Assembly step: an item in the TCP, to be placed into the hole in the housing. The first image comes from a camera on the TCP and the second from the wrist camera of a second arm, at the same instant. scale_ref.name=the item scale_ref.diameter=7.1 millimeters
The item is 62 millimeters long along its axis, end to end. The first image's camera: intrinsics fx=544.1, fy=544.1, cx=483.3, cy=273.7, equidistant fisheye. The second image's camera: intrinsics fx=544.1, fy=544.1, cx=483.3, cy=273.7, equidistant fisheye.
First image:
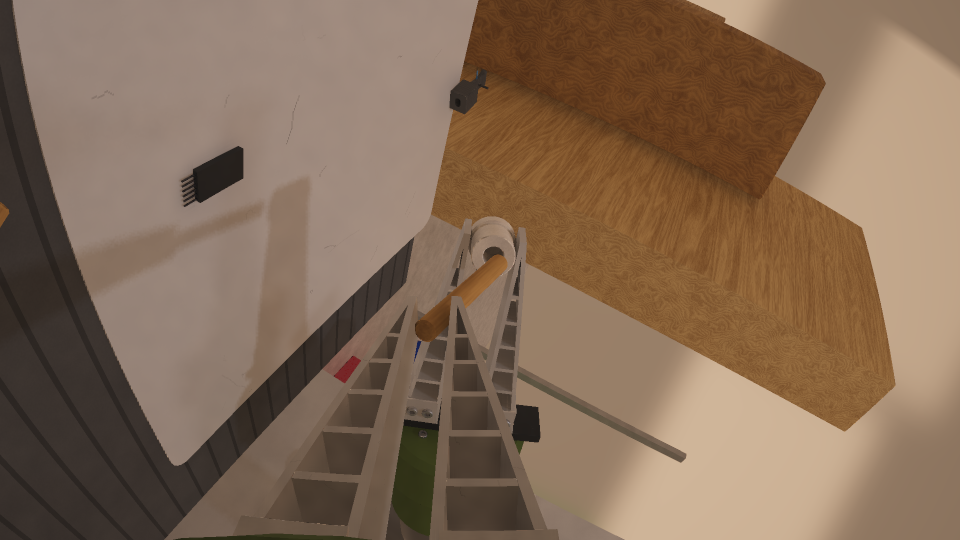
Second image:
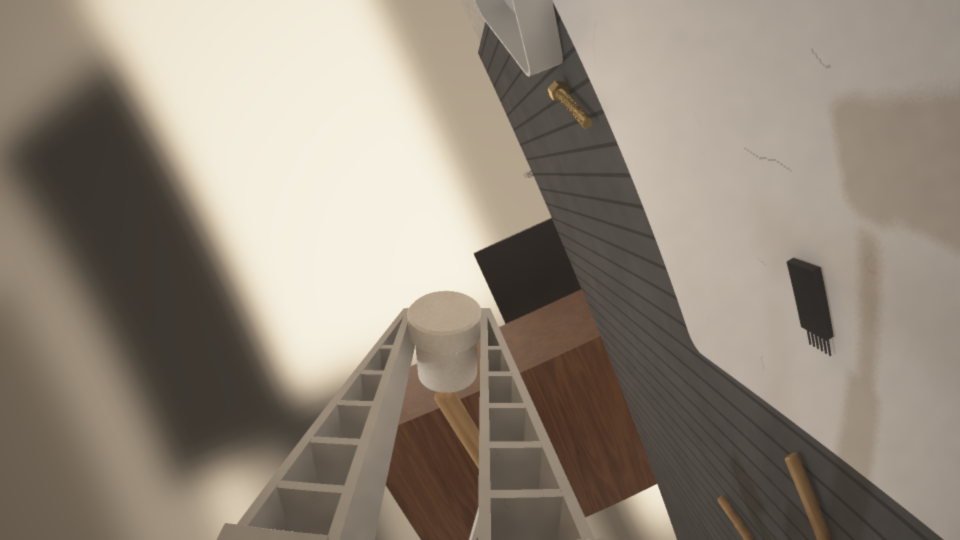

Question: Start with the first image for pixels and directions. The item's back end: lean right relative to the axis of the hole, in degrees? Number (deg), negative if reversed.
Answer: -23

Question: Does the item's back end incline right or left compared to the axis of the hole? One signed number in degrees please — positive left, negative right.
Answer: 23

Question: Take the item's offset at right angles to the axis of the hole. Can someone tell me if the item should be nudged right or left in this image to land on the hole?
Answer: It should be nudged left.

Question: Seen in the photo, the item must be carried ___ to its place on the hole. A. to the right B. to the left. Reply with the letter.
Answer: B

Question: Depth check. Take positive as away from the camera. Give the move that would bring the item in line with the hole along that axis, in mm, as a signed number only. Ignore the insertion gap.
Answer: +0.7

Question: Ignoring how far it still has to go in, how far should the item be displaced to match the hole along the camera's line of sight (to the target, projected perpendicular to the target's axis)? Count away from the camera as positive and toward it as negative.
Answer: +0.7 mm
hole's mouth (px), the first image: (493, 256)
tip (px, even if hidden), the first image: (499, 262)
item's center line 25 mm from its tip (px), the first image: (474, 285)
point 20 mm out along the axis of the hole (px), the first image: (495, 274)
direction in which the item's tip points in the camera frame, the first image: [0.38, -0.34, 0.86]
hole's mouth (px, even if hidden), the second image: (447, 373)
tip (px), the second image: (443, 393)
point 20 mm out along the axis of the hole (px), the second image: (450, 417)
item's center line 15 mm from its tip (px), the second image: (462, 424)
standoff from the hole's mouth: 9.9 mm
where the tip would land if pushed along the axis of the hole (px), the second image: (441, 370)
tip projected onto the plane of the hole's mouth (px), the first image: (498, 254)
